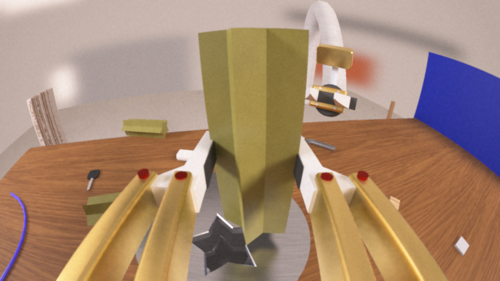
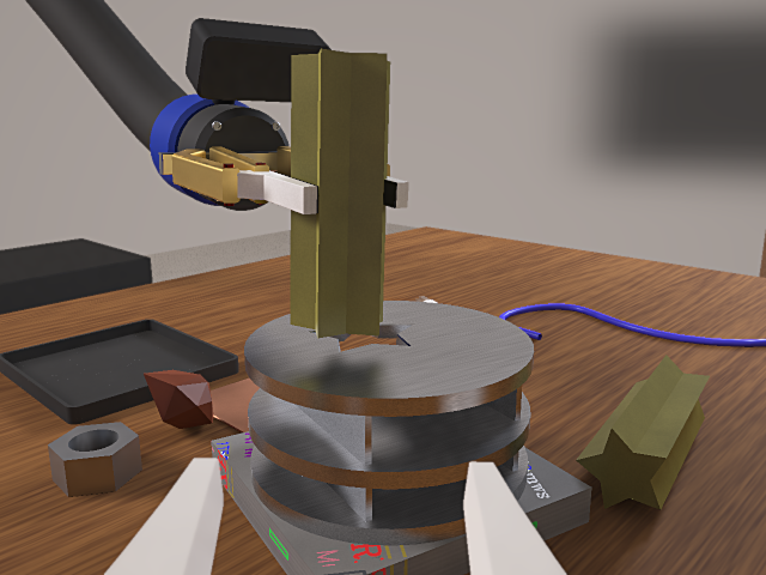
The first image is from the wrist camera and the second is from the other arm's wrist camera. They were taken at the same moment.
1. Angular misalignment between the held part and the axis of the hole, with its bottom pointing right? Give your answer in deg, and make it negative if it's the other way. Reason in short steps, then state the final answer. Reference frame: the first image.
Bottom at [256, 218]
50 mm back along its center line: [256, 163]
If it were straight, that would be at [262, 160]
The difference has a component of 6.4 px left
At about 1.88 px/mm, that's 6.4 / 1.88 = 3.4 mm
Its top leans asin(3.4 / 50) = 4° that way, so its bottom points right
Final answer: 4
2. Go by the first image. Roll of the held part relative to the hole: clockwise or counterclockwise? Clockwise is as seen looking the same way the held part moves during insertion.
Counterclockwise
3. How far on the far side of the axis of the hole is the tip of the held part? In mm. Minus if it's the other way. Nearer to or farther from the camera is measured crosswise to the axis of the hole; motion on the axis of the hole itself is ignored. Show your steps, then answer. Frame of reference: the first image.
The first image: bottom at [256, 218], hole at [223, 243]
The second image: bottom at [340, 326], hole at [365, 333]
Let g be the gap along the axis, d the offset away from the first image's camera, and s the offset to the right in the first image
s ≈ 22.7 mm
In the first image it looks 14.6 mm out along the axis: 0.51 g + 0.85 d - 0.14 s = 14.6
In the second image it looks 3.0 mm out along the axis: 0.95 g - 0.27 d - 0.17 s = 3.0
Solving: g = 11.2 mm, d = 14.2 mm
Final answer: 14.2
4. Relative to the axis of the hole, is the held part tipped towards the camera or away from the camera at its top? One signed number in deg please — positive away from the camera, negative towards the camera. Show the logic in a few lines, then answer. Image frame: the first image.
Bottom at [256, 218]
50 mm back along its center line: [256, 163]
If it were straight, that would be at [262, 160]
The difference has a component of 2.3 px towards the camera
At about 1.1 px/mm, that's 2.3 / 1.1 = 2.1 mm
Its top leans asin(2.1 / 50) = 2° that way, so its bottom points away from the camera
Final answer: -2
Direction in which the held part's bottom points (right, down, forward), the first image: [0.02, 0.85, 0.52]
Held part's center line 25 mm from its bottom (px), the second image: [341, 271]
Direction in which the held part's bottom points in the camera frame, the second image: [-0.03, 0.98, 0.19]
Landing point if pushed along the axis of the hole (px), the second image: [340, 350]
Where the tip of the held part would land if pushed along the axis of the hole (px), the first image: [255, 227]
